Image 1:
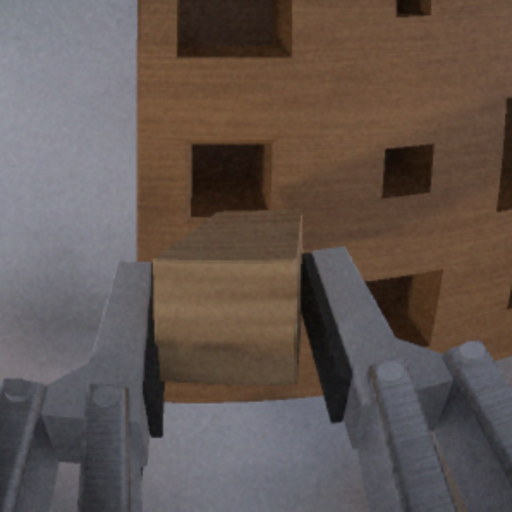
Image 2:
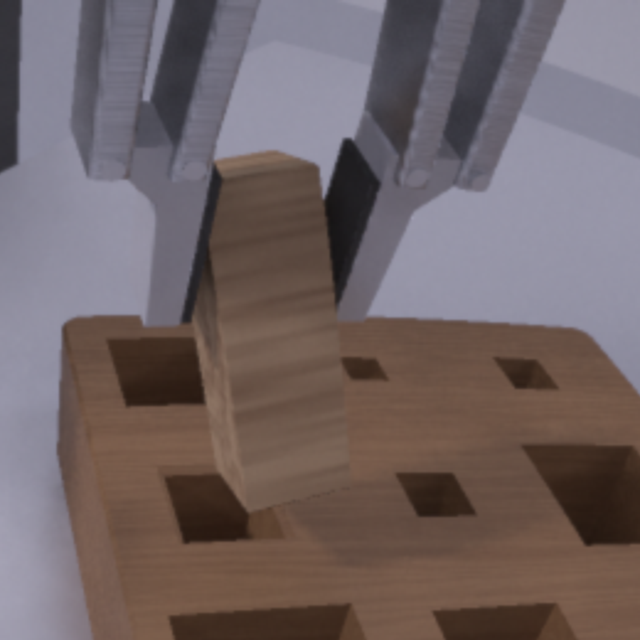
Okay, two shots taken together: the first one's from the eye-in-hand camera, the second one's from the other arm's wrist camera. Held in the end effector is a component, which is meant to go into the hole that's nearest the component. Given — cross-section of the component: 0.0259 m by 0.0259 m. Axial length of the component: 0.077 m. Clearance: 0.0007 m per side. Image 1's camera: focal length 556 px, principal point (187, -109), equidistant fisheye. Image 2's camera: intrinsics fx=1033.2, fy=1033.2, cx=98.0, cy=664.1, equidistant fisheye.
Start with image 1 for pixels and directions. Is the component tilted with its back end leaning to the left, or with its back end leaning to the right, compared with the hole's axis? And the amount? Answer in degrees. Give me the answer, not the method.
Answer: left, 8 degrees

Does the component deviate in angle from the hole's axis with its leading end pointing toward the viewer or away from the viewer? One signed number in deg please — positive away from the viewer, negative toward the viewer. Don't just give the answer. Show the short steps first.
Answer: Leading end at (260, 249)
50 mm back along its center line: (241, 289)
If it were straight, that would be at (286, 337)
The difference has a component of 50.5 px toward the viewer
At about 3.37 px/mm, that's 50.5 / 3.37 = 15.0 mm
Its back end leans asin(15.0 / 50) = 17° that way, so its leading end points away from the viewer
Final answer: 17

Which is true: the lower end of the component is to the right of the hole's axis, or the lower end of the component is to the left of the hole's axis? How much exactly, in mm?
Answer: right, 3.5 mm

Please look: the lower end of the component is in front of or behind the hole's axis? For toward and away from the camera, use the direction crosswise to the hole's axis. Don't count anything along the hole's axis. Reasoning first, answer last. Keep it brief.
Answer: Image 1: leading end at (260, 249), hole at (232, 183)
Image 2: leading end at (282, 478), hole at (224, 500)
Let g be the gap along the axis, d the offset away from image 1's camera, and s the offset to the right in image 1
s ≈ 3.5 mm
In image 1 it looks 23.3 mm out along the axis: 0.34 g + 0.94 d - 0.02 s = 23.3
In image 2 it looks 8.0 mm out along the axis: 0.77 g - 0.52 d + 0.36 s = 8.0
Solving: g = 20.5 mm, d = 17.4 mm
Final answer: behind

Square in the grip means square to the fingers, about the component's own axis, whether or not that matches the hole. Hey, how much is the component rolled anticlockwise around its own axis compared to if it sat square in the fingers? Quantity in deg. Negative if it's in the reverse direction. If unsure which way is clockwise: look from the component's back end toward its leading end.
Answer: -2
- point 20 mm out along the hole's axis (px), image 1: (236, 204)
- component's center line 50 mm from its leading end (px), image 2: (257, 281)
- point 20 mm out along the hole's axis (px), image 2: (235, 441)
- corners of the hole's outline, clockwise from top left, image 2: (164, 470), (260, 466), (286, 533), (184, 538)
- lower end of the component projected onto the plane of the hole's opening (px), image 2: (267, 540)
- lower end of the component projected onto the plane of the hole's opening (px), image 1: (253, 224)
